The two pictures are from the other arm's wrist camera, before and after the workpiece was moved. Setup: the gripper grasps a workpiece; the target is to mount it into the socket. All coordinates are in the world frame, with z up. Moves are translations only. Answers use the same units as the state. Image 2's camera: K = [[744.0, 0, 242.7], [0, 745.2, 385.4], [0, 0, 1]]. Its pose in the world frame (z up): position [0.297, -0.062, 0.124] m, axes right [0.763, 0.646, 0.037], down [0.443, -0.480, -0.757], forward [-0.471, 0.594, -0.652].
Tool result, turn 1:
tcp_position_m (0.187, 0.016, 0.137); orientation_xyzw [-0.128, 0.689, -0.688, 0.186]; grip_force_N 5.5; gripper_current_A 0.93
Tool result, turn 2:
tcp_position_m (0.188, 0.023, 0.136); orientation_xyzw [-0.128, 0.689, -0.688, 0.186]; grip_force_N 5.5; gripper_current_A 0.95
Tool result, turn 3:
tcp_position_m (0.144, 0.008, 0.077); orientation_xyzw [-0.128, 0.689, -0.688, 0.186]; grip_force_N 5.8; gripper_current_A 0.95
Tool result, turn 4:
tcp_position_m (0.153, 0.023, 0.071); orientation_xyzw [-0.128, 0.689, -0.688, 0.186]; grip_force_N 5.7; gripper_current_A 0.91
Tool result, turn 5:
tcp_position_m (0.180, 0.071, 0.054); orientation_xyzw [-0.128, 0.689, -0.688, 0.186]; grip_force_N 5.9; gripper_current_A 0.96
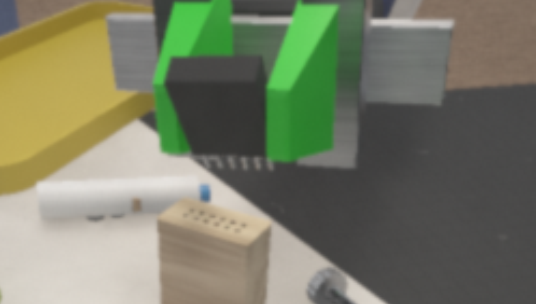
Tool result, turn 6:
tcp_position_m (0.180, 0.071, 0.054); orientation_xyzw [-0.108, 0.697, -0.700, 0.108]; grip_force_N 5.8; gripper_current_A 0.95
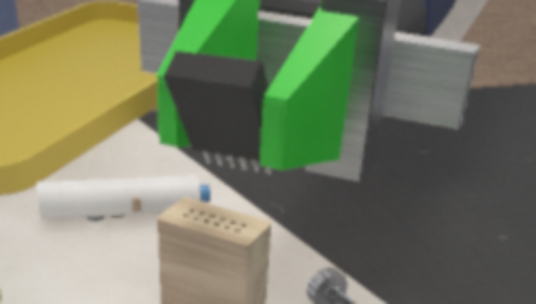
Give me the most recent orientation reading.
[-0.108, 0.697, -0.700, 0.108]
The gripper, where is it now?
(0.180, 0.071, 0.054)
